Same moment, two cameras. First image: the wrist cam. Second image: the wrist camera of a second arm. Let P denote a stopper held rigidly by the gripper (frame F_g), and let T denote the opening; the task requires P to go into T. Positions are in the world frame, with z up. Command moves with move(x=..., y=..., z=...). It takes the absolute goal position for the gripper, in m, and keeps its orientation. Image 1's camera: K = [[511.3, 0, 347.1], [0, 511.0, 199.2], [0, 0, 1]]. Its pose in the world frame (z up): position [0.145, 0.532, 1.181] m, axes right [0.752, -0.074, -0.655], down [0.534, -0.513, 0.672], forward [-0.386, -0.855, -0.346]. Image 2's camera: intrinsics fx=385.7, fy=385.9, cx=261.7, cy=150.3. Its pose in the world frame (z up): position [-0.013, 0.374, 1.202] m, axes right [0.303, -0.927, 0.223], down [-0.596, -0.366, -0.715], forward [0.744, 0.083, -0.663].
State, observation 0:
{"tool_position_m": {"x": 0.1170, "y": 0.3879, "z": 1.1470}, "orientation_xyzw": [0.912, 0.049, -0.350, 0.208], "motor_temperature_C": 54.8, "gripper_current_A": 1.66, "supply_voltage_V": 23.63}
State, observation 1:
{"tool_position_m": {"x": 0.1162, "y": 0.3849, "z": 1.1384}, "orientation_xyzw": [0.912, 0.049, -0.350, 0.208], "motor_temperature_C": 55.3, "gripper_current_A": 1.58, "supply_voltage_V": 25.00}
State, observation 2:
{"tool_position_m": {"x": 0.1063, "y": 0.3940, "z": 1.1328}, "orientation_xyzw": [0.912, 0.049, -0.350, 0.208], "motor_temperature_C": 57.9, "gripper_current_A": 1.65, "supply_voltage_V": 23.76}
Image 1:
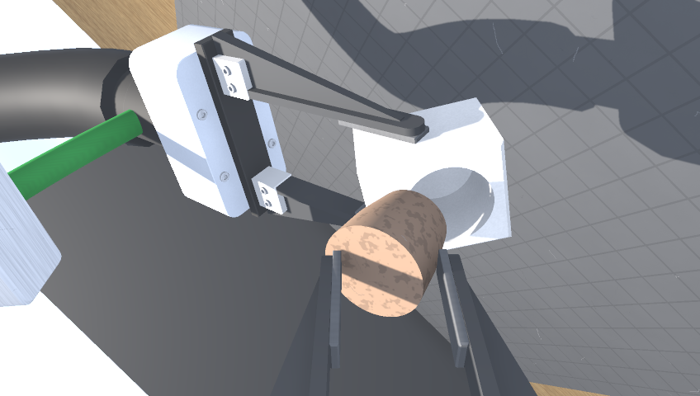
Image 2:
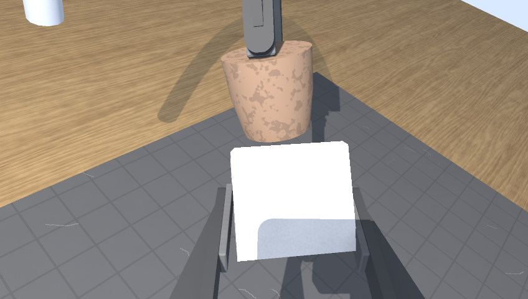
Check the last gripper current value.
1.65 A
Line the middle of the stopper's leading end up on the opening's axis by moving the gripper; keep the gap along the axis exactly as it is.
move(x=0.1163, y=0.3937, z=1.1228)
